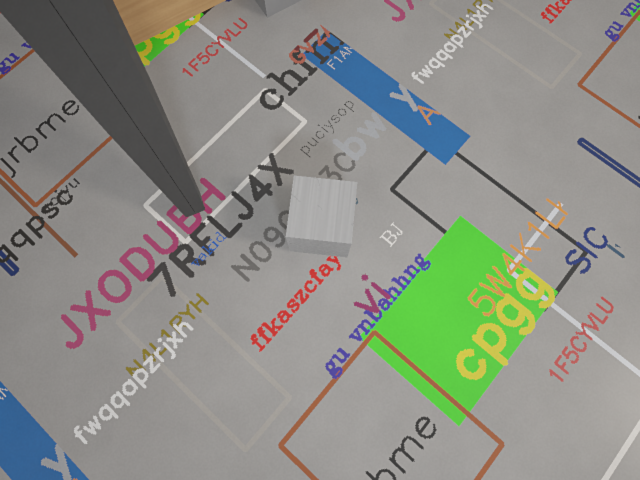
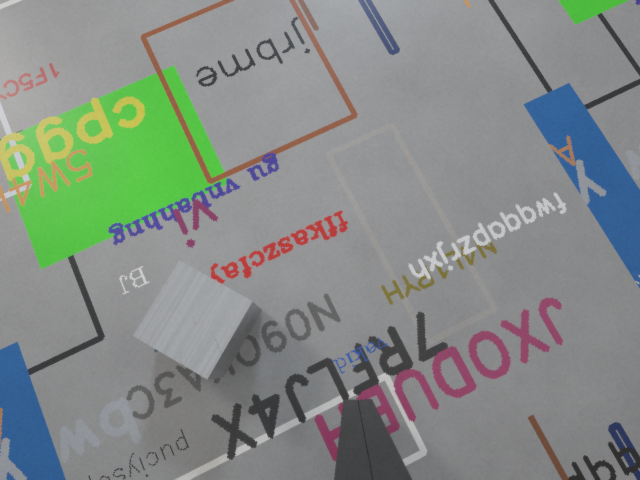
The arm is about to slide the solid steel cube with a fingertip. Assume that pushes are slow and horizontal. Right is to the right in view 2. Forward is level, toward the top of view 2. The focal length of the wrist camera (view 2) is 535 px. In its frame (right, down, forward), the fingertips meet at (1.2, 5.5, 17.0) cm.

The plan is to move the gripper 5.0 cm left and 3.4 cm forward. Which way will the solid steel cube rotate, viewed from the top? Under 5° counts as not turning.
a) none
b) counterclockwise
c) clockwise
b

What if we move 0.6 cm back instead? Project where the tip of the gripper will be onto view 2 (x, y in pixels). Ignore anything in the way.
(357, 435)

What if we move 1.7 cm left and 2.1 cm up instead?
(301, 420)

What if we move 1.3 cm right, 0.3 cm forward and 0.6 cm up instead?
(401, 403)
